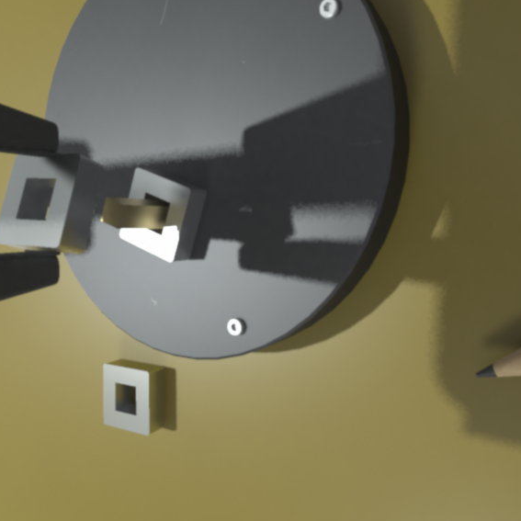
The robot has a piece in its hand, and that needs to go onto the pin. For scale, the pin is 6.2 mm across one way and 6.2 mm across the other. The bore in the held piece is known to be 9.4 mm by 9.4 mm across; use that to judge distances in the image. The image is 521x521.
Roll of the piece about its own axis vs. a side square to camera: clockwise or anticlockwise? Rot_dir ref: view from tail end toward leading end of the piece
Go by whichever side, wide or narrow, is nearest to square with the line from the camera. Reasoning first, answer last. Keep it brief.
Across its leading end, its midline runs from [51, 251] to [73, 165]
Square to the camera, that would run from [45, 250] to [79, 166]
So it's rolled about 12° anticlockwise
Answer: Anticlockwise

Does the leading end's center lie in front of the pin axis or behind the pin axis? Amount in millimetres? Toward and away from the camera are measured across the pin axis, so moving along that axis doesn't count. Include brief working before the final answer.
Leading end at [62, 207], pin at [111, 212]
Gap along the axis ≈ 10.8 mm
Pushed straight on, it lands at [102, 209]
Its miss has a component of 9.0 px away from the viewer
Scale that way ≈ 2.89 px/mm
Offset = 9.0 / 2.89 = 3.1 mm
Answer: 3.1 mm behind

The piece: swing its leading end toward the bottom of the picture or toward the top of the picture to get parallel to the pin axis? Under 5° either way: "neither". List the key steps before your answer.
Leading end at [62, 207]
10 mm back along its center line: [22, 194]
If it were straight, that would be at [18, 206]
The difference has a component of 12.4 px toward the top of the picture
At about 4.83 px/mm, that's 12.4 / 4.83 = 2.6 mm
Its tail end leans asin(2.6 / 10) = 15° that way, so its leading end points toward the bottom of the picture
Answer: Up

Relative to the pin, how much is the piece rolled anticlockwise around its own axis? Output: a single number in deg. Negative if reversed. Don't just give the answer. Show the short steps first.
Across its leading end, its midline runs from [51, 251] to [73, 165]
Matched to the pin, that would run from [42, 249] to [82, 167]
So it's rolled about 17° anticlockwise
Answer: +17
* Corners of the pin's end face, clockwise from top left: [106, 196], [123, 204], [117, 229], [100, 220]
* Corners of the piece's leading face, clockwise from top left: [42, 165], [106, 165], [85, 254], [20, 249]
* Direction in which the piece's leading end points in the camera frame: [0.37, 0.23, 0.90]
